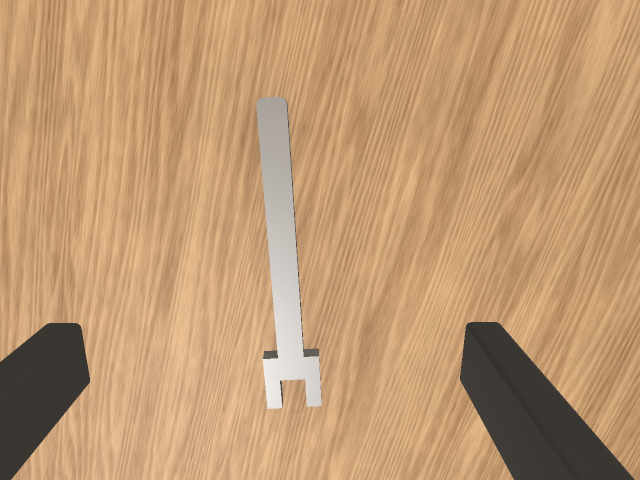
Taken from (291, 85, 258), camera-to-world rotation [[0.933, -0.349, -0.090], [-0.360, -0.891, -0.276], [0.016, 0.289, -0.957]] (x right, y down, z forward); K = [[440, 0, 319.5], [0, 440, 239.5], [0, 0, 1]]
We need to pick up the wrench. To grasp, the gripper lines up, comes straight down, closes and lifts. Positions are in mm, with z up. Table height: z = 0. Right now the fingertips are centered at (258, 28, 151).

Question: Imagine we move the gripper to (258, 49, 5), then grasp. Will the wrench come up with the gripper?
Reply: Yes.
